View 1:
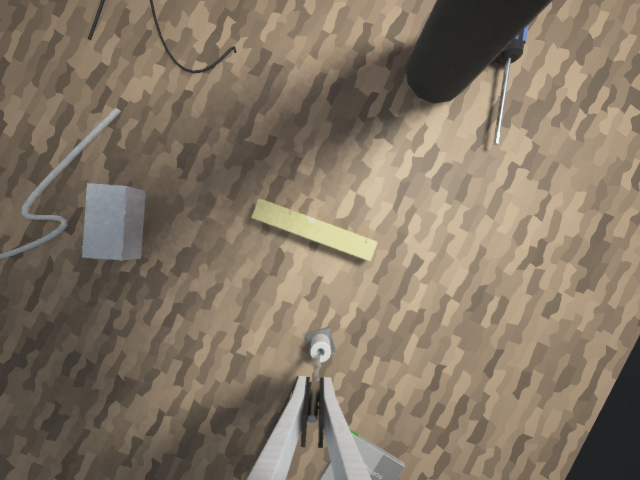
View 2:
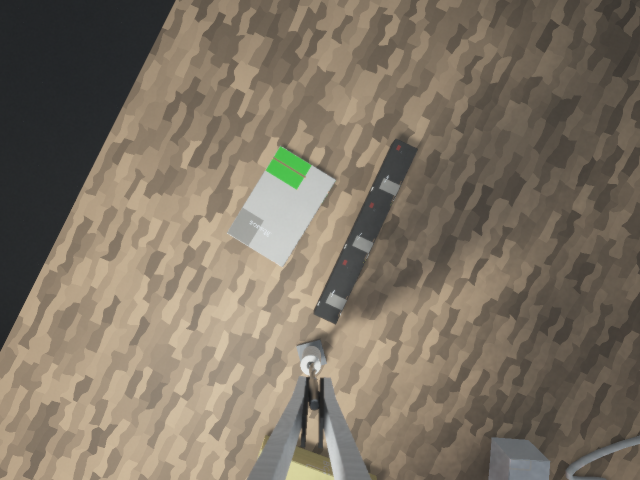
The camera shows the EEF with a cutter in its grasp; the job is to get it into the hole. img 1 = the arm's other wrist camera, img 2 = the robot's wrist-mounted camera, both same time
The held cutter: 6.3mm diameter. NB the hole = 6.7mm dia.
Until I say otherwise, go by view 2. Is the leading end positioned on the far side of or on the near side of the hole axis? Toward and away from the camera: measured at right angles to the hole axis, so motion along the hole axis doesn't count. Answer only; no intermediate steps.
Near side
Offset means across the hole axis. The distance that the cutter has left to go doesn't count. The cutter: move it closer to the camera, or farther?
Farther
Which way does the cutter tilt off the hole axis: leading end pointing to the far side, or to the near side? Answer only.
Far side
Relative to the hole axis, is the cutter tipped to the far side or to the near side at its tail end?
Near side
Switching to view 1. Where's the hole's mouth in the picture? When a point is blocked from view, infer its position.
(320, 352)
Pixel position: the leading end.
(318, 355)
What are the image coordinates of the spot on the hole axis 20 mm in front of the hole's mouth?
(320, 364)
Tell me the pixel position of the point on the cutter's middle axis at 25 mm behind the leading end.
(316, 376)
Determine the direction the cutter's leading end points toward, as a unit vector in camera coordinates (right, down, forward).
[0.06, -0.13, 0.99]
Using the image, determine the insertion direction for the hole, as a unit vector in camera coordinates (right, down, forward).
[0.00, 0.00, 1.00]
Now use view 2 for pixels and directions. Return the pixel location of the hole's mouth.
(310, 365)
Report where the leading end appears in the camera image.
(312, 364)
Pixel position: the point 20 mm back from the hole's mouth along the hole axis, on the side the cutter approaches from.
(309, 379)
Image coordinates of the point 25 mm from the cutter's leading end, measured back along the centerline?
(313, 377)
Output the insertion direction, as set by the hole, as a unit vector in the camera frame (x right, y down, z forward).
[0.00, -0.01, 1.00]
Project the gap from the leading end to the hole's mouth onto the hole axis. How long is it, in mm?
2.0 mm
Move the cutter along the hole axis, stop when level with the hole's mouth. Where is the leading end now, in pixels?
(312, 363)
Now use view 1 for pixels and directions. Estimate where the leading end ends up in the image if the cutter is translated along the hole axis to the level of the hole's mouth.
(318, 354)
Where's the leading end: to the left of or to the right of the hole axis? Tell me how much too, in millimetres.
Left, 1.7 mm
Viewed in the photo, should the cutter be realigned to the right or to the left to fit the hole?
Right
